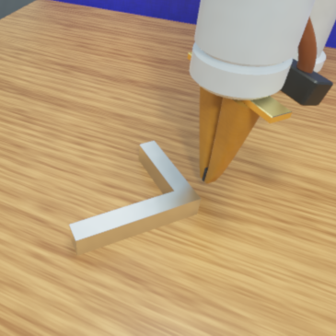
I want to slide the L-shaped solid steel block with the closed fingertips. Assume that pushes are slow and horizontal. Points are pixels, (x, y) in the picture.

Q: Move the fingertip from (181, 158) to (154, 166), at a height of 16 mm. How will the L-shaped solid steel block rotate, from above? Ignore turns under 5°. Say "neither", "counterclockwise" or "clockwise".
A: counterclockwise
